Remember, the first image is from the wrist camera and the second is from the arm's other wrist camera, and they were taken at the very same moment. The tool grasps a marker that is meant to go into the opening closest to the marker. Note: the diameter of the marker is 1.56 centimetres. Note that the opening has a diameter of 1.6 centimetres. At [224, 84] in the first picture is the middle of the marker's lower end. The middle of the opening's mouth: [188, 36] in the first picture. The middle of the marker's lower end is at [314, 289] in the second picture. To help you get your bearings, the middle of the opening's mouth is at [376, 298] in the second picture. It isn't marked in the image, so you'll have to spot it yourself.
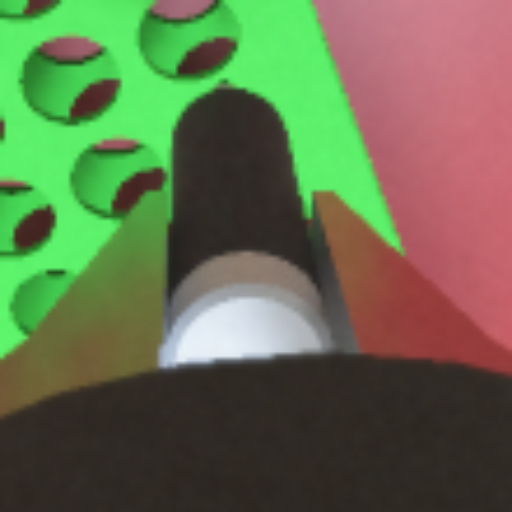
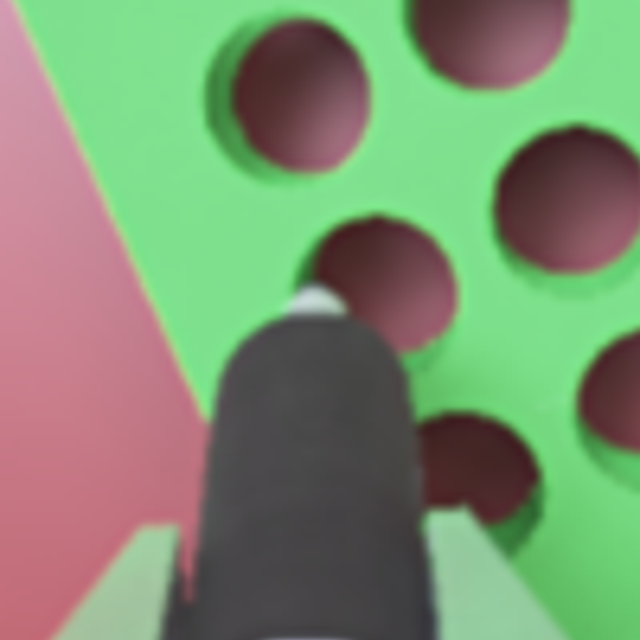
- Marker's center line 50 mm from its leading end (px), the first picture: [234, 198]
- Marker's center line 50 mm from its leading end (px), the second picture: [311, 513]
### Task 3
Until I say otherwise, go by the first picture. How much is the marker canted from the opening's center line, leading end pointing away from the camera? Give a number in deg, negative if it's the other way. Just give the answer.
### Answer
13
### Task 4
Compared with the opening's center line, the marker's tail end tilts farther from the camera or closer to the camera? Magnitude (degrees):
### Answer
Closer, 13°
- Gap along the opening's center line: 11.8 mm
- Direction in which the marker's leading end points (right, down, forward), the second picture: [0.00, -0.42, 0.91]
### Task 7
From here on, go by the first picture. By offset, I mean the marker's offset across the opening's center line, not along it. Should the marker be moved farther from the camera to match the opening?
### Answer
No
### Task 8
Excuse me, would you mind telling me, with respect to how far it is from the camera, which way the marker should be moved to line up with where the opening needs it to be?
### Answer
Nearer the camera
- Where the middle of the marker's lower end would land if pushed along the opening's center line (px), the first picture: [217, 48]
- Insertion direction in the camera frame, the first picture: [-0.07, -0.56, 0.83]
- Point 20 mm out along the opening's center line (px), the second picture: [360, 321]
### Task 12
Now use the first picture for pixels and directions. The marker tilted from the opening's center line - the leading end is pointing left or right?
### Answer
Right
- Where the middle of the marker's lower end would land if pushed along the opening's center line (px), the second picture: [326, 277]
